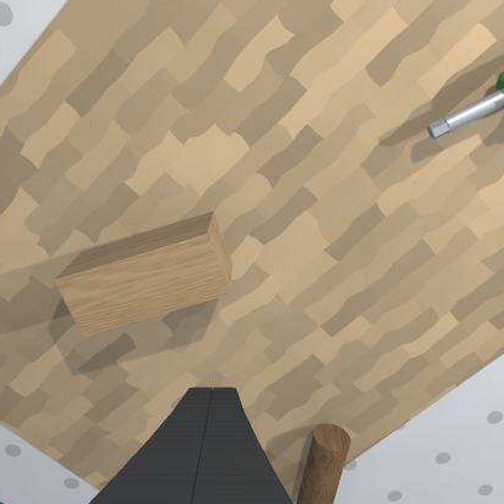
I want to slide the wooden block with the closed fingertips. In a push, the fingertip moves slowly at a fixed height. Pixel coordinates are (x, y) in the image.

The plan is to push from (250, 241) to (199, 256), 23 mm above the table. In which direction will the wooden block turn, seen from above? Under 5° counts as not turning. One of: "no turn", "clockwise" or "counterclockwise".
no turn
